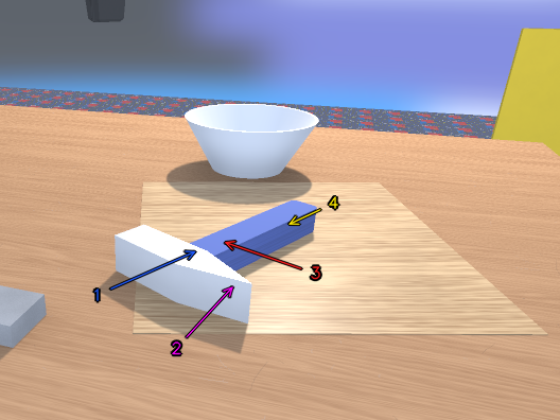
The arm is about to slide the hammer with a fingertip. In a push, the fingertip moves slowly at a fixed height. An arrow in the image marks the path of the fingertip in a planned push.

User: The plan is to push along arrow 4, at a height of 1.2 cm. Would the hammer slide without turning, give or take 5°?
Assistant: Yes.
